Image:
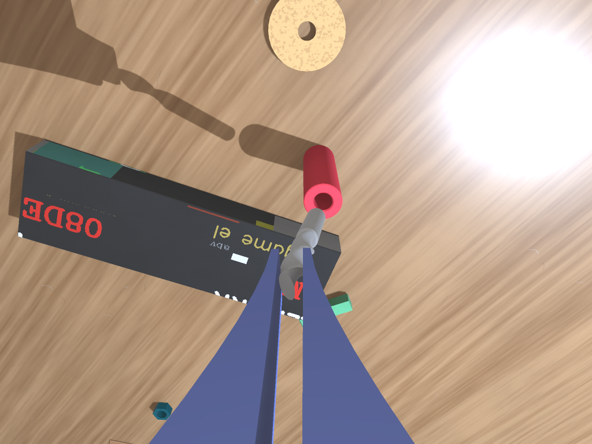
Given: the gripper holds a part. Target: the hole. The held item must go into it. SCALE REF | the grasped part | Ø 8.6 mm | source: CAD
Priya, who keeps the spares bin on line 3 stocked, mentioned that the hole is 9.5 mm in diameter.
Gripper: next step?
Swing the part's back end 6° right and 14° to the far side, pivoting on its leading end. Shift the part 3.8 mm right and 0.5 mm to the far side. Then push it straight in.
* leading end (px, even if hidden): (316, 216)
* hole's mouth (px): (323, 202)
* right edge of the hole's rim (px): (332, 201)
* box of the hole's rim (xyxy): [313, 193, 332, 210]
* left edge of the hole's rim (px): (313, 202)
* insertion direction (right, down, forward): [0.01, -0.45, 0.89]
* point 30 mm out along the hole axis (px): (325, 230)
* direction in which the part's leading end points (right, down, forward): [0.14, -0.23, 0.96]
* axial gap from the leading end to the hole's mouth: 16.8 mm
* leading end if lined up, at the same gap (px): (324, 217)
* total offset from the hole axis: 3.8 mm
